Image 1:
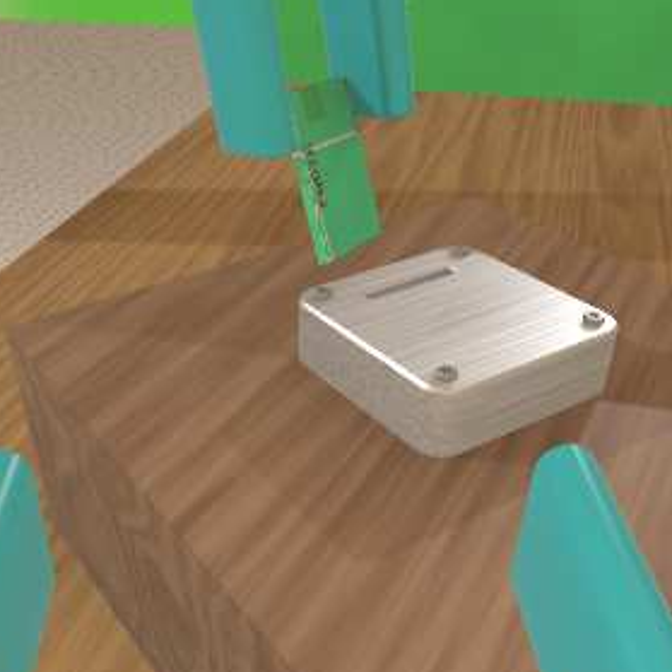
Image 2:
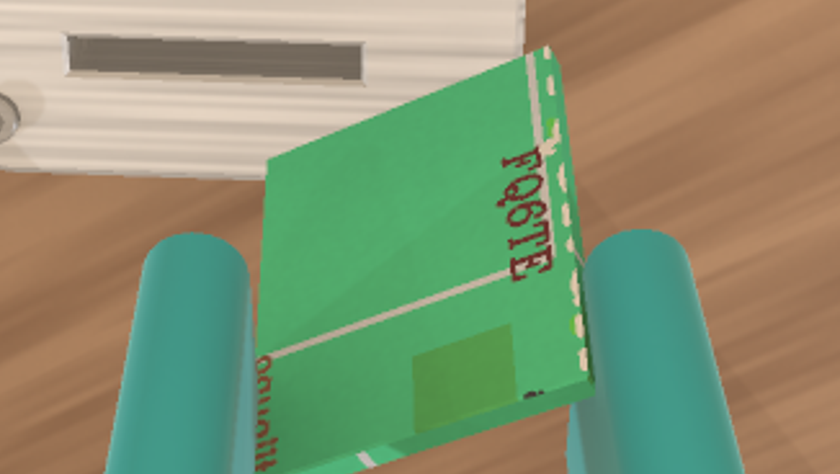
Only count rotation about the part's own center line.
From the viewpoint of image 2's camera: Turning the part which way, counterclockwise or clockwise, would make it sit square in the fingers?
clockwise
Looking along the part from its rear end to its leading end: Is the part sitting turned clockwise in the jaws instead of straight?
no
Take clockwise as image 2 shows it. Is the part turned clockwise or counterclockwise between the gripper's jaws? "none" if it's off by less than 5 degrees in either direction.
counterclockwise
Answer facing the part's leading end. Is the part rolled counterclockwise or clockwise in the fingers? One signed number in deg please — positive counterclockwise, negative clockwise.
-27
